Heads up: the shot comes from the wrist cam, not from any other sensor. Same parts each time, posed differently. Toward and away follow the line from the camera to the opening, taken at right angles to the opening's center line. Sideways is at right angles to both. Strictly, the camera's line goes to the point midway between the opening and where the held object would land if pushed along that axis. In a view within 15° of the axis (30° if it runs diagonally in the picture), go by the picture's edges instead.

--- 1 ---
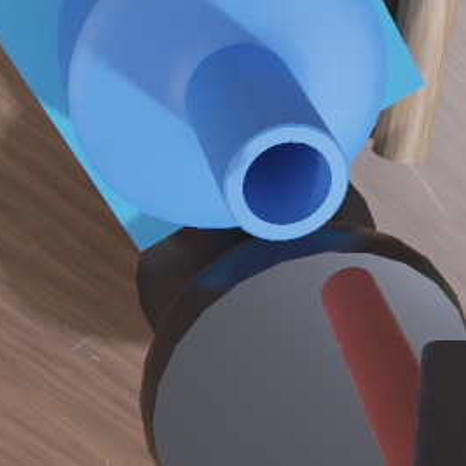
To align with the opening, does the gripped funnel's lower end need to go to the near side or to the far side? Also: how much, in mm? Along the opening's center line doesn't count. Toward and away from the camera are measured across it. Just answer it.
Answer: Near side, 5.4 mm

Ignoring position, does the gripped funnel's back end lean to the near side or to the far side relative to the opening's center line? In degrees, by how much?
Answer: Far side, 4°
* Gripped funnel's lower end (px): [348, 291]
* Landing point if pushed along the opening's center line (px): [305, 211]
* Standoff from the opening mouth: 23.3 mm

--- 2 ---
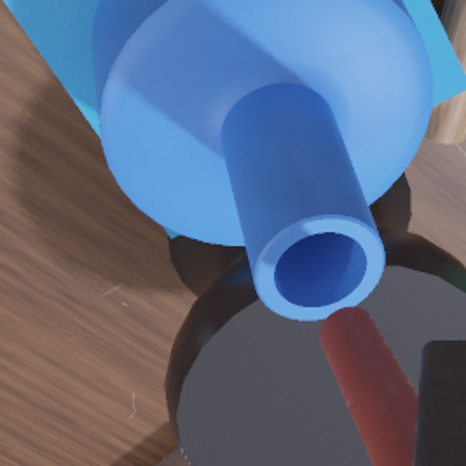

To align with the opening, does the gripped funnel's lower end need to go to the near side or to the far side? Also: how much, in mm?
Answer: Near side, 1.0 mm

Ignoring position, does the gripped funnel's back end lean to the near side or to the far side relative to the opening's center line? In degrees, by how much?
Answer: Near side, 9°
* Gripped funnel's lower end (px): [347, 331]
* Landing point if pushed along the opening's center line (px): [328, 273]
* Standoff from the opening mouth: 11.8 mm

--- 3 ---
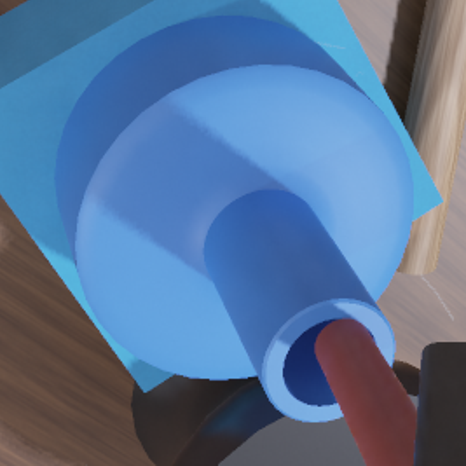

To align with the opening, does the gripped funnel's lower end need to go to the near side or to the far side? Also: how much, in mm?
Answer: Far side, 1.8 mm

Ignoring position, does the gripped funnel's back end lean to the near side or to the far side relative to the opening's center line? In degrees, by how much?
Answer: Near side, 2°
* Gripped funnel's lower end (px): [342, 343]
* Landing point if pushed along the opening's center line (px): [341, 342]
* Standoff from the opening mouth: 0.3 mm

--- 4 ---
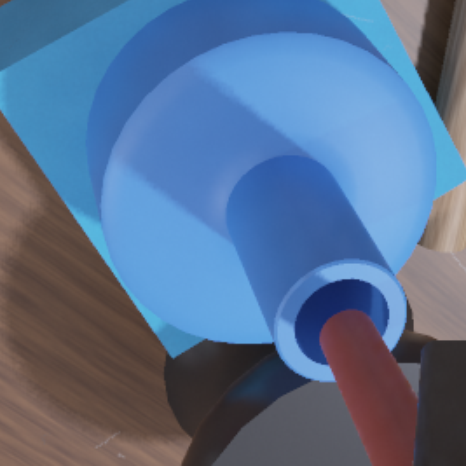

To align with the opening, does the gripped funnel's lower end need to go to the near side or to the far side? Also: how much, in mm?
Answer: Far side, 0.1 mm

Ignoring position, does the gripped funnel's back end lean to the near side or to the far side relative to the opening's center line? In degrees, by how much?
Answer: 0°
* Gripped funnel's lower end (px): [347, 334]
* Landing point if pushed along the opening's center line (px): [340, 322]
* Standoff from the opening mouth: 3.0 mm

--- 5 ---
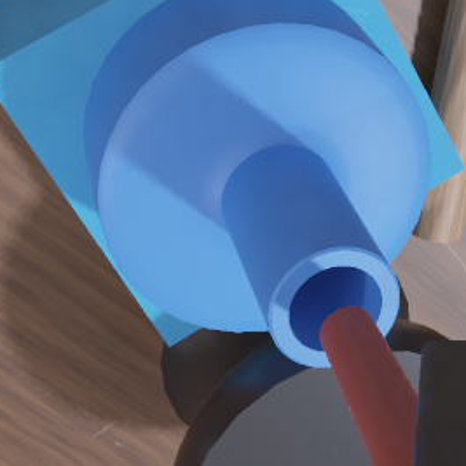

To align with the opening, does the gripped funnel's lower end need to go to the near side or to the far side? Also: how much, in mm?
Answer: 0.0 mm

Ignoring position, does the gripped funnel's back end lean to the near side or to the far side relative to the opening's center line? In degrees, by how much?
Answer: 0°
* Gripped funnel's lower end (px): [347, 331]
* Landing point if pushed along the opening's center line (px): [335, 309]
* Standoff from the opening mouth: 5.7 mm

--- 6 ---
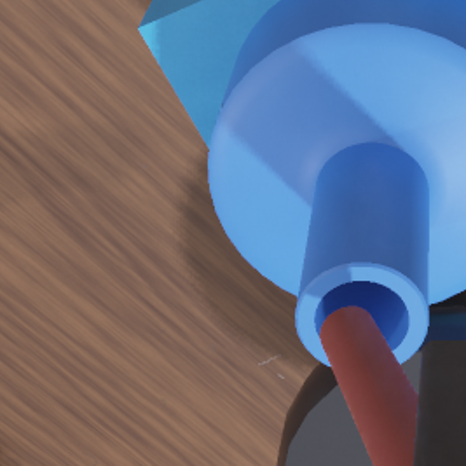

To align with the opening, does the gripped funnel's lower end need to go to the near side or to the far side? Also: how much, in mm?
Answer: Far side, 3.5 mm

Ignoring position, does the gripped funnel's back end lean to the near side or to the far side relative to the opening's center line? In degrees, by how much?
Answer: Near side, 5°
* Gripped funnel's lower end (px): [347, 331]
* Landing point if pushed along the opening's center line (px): [350, 298]
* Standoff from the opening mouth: 7.4 mm
